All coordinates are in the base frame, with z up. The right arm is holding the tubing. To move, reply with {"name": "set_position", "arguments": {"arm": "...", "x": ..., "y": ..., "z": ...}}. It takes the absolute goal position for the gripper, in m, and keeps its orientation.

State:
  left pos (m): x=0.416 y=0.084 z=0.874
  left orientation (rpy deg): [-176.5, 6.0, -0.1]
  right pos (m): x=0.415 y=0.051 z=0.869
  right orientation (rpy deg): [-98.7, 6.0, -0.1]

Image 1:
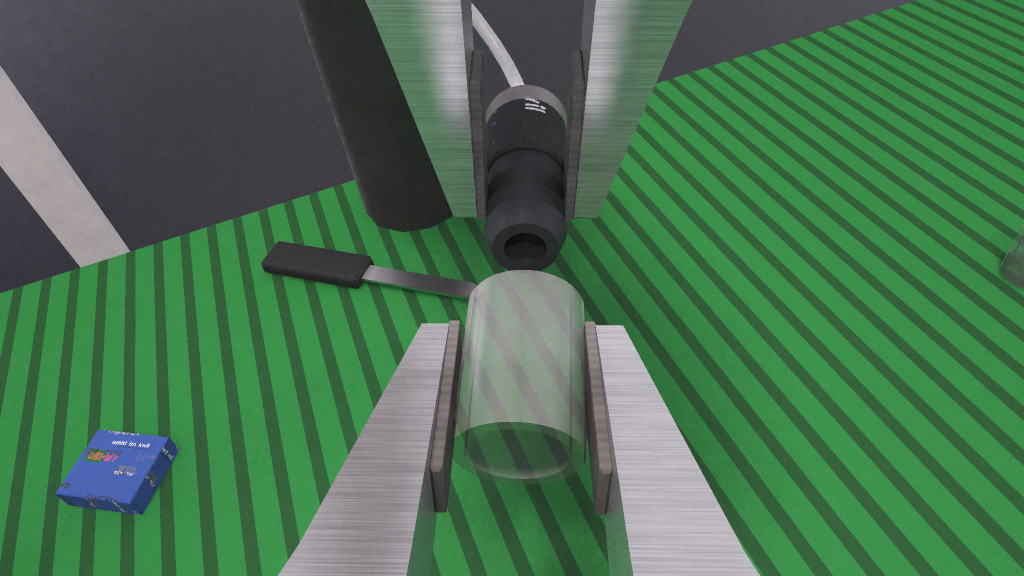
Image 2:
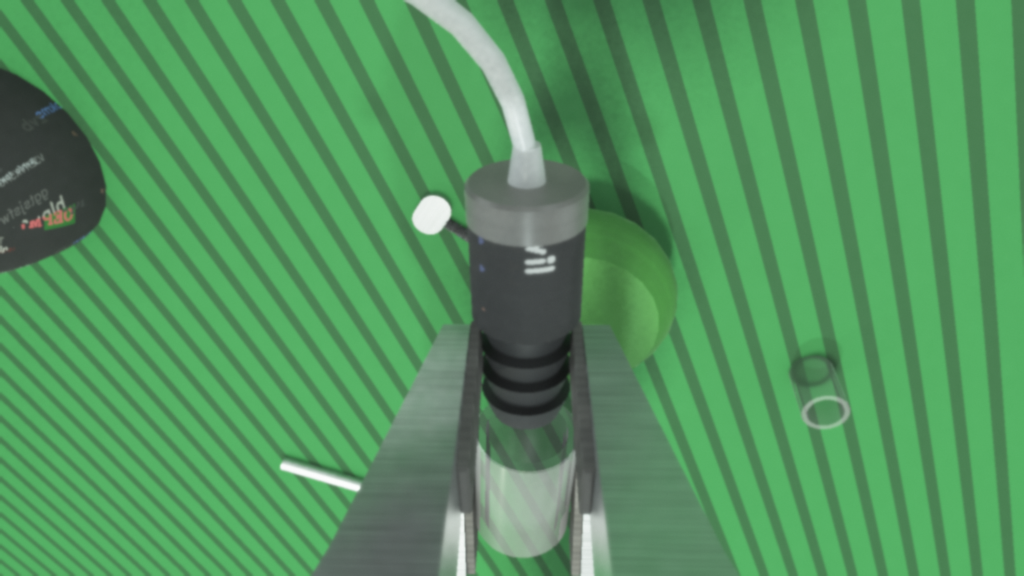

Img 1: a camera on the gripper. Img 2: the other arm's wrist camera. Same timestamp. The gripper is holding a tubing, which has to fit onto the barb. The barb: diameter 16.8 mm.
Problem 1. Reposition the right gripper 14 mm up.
{"name": "set_position", "arguments": {"arm": "right", "x": 0.415, "y": 0.051, "z": 0.883}}
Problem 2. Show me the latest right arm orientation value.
[-98.7, 6.0, -0.1]
